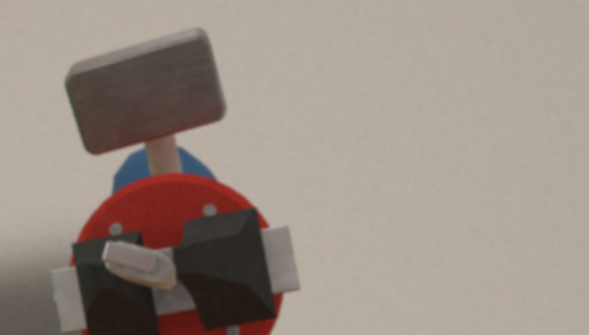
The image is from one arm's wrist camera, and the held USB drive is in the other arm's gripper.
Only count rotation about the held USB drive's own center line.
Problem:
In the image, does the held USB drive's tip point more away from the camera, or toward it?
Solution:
toward
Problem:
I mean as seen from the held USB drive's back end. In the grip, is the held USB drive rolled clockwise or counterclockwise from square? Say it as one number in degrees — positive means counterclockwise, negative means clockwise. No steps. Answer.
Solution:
26
